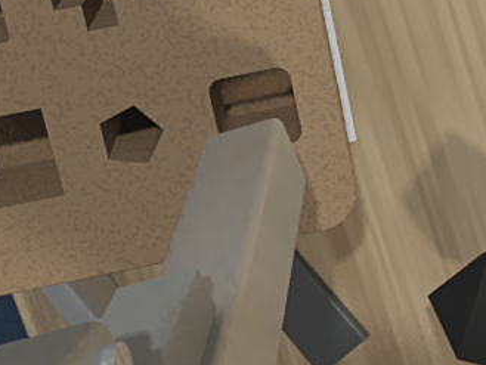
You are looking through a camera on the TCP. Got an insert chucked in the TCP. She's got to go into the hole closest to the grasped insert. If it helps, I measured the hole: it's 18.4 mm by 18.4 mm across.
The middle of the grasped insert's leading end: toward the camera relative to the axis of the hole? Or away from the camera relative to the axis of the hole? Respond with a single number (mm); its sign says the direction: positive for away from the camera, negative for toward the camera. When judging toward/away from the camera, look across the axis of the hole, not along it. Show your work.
Tip at [256, 161], hole at [255, 111]
Gap along the axis ≈ 26.2 mm
Pushed straight in, it lands at [257, 111]
Its miss has a component of 0.5 px toward the camera
Scale that way ≈ 4.22 px/mm
Offset = 0.5 / 4.22 = 0.1 mm
Answer: -0.1

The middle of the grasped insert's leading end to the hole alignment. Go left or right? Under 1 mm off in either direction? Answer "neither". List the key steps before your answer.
Tip at [256, 161], hole at [255, 111]
Gap along the axis ≈ 26.2 mm
Pushed straight in, it lands at [257, 111]
Its miss has a component of 2.1 px right
Scale that way ≈ 4.51 px/mm
Offset = 2.1 / 4.51 = 0.5 mm
Answer: neither

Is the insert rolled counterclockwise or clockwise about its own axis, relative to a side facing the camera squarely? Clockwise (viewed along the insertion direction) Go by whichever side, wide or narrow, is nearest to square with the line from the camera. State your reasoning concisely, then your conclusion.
Across its tip, its midline runs from [218, 172] to [294, 150]
Square to the camera, that would run from [217, 151] to [296, 171]
So it's rolled about 33° counterclockwise
Answer: counterclockwise

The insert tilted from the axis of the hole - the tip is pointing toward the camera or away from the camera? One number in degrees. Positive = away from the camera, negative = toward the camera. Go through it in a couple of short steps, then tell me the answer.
If it were straight, the insert would be seen about 25° from end-on
It's seen about 31° from end-on
Its back end leans 31 - 25 = 6° away from the camera, so its tip points toward the camera
Answer: -6

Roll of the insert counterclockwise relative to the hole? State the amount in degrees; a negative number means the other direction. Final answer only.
9

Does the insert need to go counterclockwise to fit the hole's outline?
No

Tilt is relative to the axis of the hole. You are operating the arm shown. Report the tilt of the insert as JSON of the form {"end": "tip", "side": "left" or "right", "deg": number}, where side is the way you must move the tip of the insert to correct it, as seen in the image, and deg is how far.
{"end": "tip", "side": "left", "deg": 7}

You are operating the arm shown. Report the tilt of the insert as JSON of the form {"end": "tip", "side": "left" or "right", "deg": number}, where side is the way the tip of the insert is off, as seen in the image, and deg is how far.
{"end": "tip", "side": "right", "deg": 7}
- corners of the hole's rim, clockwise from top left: [206, 81], [288, 65], [304, 141], [223, 157]
